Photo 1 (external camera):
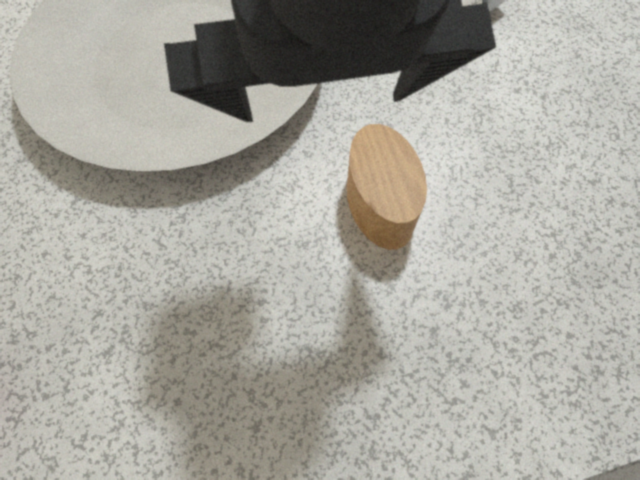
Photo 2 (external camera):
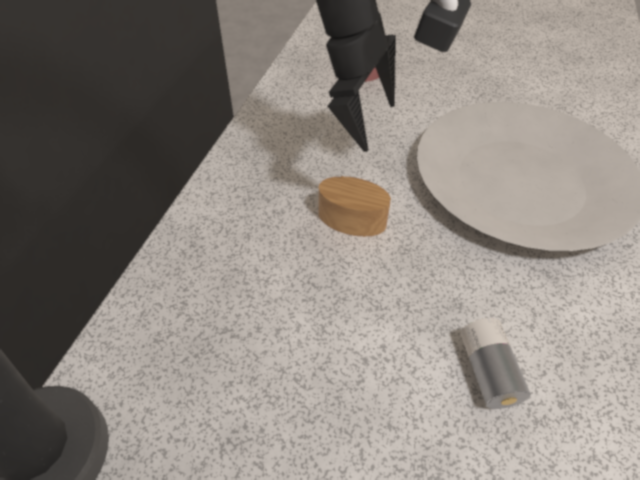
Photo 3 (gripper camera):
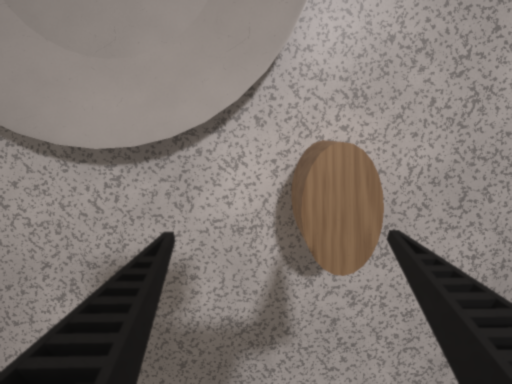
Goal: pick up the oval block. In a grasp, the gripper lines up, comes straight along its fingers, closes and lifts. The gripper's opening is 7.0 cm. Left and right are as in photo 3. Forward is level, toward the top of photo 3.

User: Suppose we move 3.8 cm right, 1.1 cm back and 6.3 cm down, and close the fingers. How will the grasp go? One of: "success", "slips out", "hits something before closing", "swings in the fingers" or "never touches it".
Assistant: success
